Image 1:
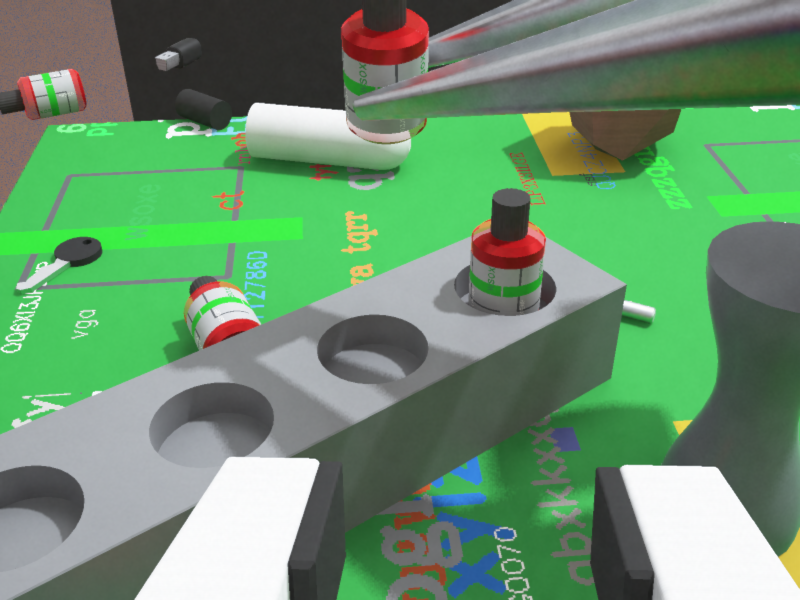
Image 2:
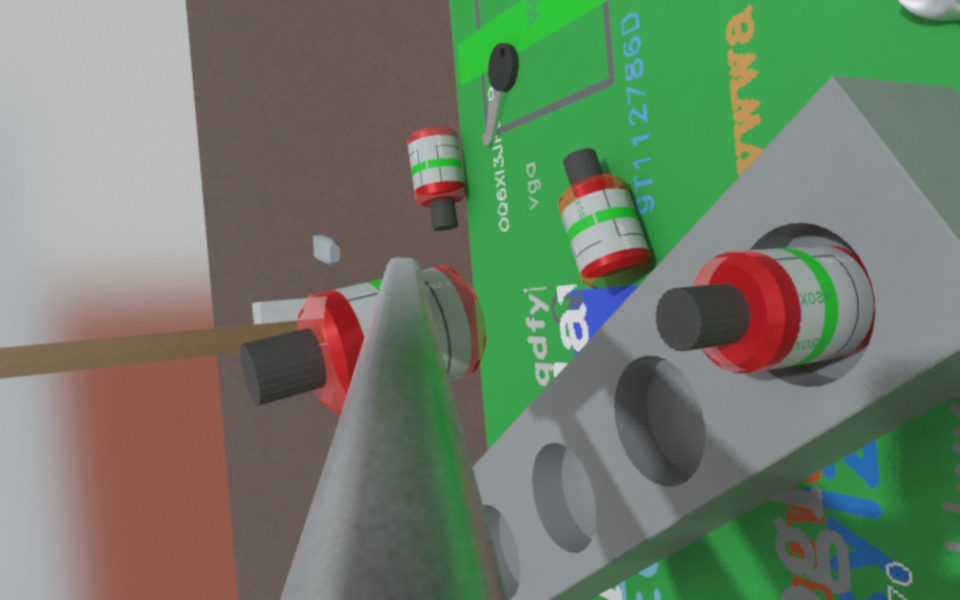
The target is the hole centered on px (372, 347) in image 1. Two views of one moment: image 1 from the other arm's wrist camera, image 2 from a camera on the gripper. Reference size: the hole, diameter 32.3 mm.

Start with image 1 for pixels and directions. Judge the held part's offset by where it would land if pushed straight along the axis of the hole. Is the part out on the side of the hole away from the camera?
Yes
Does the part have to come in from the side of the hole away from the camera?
Yes
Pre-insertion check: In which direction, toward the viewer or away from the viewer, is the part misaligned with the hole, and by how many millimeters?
Away from the viewer, 30.4 mm
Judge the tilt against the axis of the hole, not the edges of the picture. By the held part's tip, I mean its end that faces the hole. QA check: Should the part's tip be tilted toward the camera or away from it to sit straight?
The tip should be tilted 8° toward the camera.
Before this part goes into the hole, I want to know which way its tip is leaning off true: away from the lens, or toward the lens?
Away from the lens
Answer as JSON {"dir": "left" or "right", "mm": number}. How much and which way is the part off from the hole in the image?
{"dir": "right", "mm": 5.6}
